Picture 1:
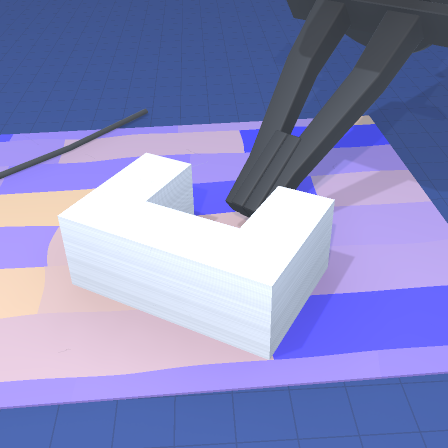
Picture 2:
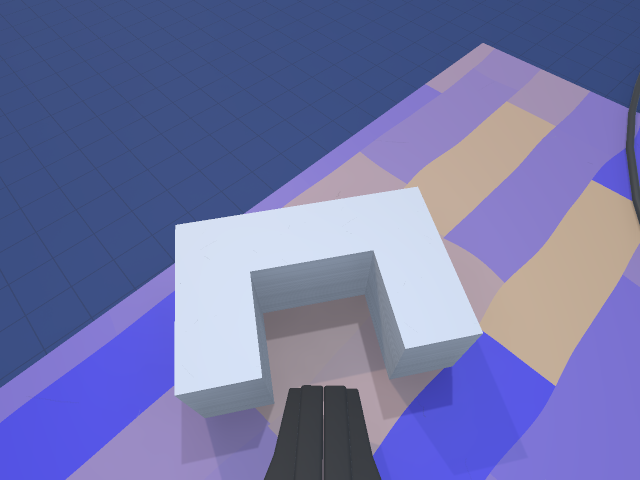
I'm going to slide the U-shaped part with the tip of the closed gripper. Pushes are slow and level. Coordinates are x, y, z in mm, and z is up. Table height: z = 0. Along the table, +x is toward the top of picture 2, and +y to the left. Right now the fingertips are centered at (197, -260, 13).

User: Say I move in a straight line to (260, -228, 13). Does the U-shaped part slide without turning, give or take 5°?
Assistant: No

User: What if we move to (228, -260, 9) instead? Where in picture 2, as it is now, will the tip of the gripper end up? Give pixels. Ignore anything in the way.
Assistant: (323, 315)

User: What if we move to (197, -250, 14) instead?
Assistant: (292, 399)
